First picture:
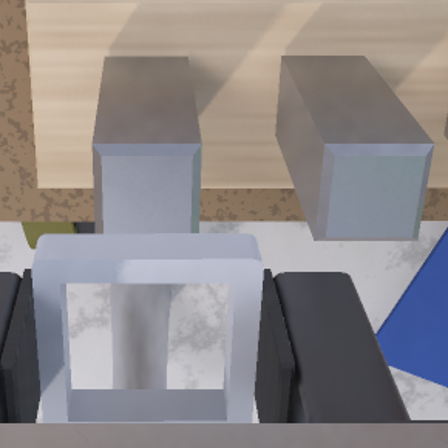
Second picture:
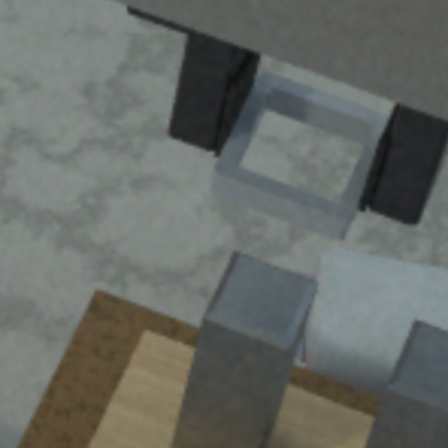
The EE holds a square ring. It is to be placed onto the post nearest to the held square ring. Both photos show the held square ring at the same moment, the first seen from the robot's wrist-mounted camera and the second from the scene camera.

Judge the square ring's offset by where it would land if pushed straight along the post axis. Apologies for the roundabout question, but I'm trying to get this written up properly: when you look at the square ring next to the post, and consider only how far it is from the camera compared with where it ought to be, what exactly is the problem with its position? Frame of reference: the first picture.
It's too close to the camera
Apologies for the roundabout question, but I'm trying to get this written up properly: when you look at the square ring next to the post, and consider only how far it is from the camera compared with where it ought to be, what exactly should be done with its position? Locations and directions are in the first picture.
Move it farther from the camera
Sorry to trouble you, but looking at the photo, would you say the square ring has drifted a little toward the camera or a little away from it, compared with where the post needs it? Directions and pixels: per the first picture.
toward
